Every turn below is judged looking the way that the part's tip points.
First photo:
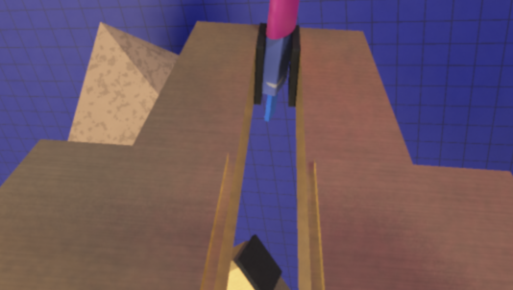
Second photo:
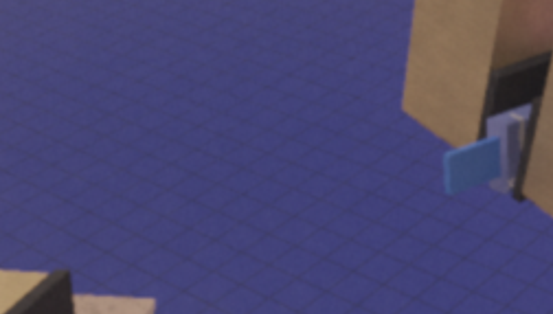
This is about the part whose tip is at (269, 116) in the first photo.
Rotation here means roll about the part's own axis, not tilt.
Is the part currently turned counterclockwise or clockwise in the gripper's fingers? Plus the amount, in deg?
16.4° clockwise
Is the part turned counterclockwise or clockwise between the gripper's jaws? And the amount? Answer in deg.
16.4° clockwise
